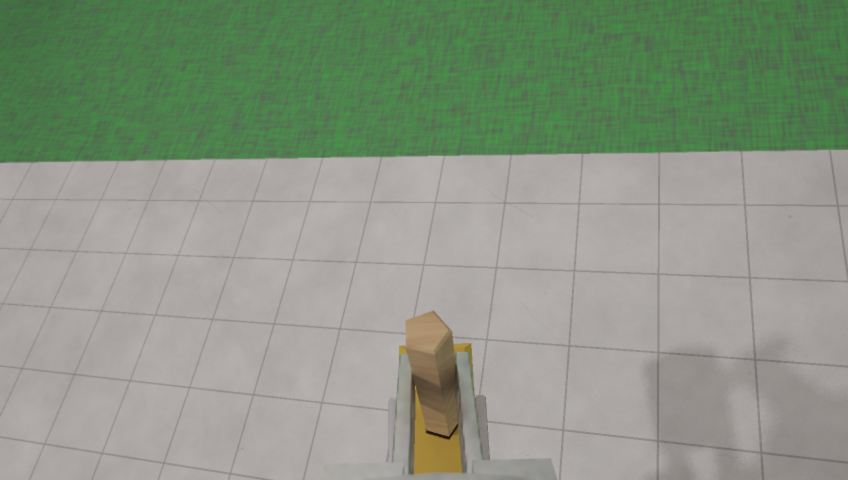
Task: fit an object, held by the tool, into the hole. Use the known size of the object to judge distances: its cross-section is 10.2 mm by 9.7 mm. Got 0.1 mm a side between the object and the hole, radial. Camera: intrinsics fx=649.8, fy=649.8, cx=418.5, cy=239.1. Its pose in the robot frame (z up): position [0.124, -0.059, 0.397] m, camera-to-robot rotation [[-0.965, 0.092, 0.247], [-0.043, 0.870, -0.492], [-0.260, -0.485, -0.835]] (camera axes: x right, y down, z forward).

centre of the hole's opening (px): (442, 420)
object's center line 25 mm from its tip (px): (435, 384)
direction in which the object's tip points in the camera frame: [0.09, 0.56, 0.82]
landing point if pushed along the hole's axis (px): (442, 420)
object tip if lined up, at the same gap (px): (442, 419)
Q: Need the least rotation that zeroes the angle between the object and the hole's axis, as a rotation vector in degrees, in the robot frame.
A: [-4, -3, -1]
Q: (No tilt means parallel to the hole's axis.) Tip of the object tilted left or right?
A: Right
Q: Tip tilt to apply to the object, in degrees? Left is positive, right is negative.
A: +2°
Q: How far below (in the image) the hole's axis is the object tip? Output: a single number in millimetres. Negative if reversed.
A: 0
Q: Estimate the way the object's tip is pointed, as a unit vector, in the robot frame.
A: [0.17, 0.08, -0.98]
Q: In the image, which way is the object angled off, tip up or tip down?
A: Tip down
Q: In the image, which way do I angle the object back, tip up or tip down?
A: Tip up
